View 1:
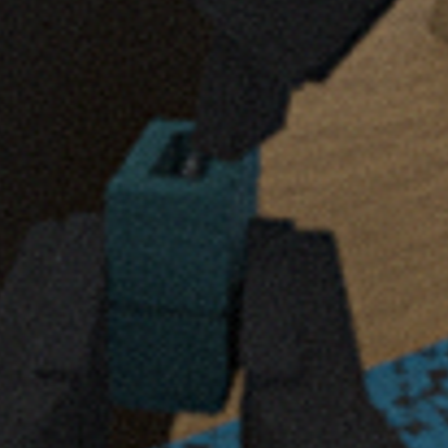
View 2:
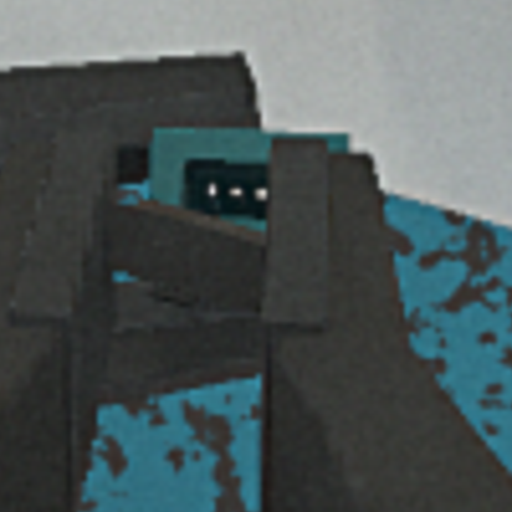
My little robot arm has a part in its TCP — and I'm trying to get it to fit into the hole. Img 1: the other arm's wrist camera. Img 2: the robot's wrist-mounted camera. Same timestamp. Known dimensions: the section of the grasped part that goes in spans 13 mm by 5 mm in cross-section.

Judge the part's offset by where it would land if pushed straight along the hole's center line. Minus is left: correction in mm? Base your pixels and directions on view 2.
4.4 mm
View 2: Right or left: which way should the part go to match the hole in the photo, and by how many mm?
Right, 4.4 mm
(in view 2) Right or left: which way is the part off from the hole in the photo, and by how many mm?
Left, 4.4 mm
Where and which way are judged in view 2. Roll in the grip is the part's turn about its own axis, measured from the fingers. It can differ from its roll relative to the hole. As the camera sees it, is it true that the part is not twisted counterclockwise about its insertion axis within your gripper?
Yes
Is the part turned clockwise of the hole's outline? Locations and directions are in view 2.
Yes.
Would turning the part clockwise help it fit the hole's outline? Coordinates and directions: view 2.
No.
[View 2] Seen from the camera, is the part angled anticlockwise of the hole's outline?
No
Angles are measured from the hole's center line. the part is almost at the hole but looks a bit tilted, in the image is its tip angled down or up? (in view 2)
its tip is angled up.
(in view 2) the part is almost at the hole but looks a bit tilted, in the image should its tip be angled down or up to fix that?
its tip should be angled down.
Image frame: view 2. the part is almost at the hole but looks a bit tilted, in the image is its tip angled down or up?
its tip is angled up.
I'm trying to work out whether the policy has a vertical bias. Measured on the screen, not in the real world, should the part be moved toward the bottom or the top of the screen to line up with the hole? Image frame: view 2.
Top
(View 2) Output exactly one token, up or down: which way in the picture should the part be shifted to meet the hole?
up
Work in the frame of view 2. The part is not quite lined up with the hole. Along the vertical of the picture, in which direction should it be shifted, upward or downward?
Upward
